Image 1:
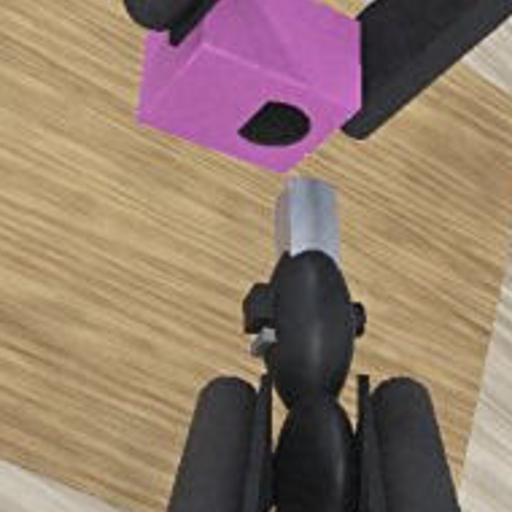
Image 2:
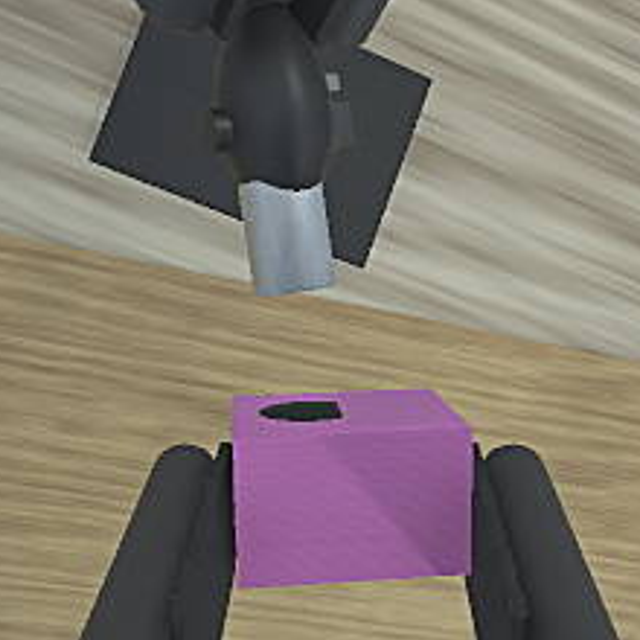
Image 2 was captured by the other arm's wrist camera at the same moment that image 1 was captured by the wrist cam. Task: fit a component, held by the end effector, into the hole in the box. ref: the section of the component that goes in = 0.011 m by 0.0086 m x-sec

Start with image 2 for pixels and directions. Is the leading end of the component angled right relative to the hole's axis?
yes
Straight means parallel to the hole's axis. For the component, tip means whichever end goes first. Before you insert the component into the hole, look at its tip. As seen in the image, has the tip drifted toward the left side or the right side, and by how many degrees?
The right side, 7 degrees
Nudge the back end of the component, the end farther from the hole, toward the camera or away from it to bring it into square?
Toward the camera
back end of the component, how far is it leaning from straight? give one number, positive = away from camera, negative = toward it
+4°
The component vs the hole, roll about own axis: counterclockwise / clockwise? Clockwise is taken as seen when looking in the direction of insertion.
counterclockwise
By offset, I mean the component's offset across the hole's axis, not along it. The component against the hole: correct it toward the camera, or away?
away
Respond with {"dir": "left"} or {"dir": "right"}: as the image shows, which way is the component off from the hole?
{"dir": "left"}
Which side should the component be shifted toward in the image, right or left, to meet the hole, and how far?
Right, 0.9 mm
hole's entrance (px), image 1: (272, 125)
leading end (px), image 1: (300, 191)
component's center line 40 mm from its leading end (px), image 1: (313, 453)
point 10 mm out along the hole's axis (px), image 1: (270, 174)
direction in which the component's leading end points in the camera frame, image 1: [-0.05, -0.91, 0.41]
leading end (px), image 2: (298, 291)
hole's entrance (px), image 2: (308, 410)
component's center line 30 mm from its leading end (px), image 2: (263, 45)
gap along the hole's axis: 16.5 mm
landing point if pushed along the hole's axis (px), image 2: (302, 422)
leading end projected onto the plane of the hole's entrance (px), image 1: (302, 106)
